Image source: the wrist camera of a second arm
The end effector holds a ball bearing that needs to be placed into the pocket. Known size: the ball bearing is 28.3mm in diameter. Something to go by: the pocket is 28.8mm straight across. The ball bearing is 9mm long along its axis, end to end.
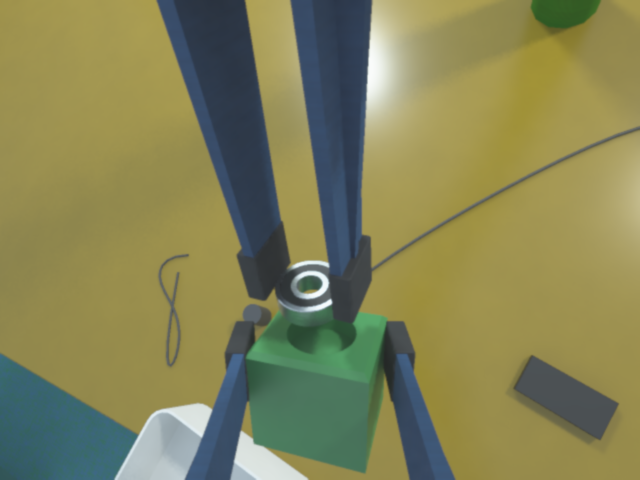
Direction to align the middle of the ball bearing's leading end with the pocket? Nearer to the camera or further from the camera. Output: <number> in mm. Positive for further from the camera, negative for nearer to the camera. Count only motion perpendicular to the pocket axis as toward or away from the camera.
-6
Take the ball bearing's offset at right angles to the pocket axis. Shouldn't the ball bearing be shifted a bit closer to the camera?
Yes
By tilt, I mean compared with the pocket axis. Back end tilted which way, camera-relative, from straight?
Toward the camera.
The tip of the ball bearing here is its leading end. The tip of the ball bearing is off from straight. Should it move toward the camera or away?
toward
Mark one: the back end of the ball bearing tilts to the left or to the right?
left
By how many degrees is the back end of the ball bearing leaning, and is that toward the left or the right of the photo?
5°, toward the left.
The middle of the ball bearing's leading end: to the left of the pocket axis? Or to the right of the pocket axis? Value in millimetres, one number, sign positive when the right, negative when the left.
-4
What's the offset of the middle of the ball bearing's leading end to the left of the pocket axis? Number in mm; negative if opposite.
4
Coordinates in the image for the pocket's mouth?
[321, 332]
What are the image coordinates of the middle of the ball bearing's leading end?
[312, 299]
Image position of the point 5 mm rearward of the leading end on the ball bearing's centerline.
[310, 290]
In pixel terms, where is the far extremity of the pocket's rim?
[320, 312]
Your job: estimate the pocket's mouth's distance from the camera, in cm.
17.5 cm
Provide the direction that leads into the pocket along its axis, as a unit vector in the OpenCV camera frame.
[0.02, 0.92, 0.40]
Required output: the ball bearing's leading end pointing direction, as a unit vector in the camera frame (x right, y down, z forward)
[0.10, 0.77, 0.63]
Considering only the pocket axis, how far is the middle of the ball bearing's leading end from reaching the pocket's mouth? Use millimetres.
12 mm
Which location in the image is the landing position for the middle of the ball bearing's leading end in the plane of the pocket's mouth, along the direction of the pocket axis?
[312, 323]
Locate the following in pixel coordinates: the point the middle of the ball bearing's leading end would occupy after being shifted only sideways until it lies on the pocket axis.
[321, 307]
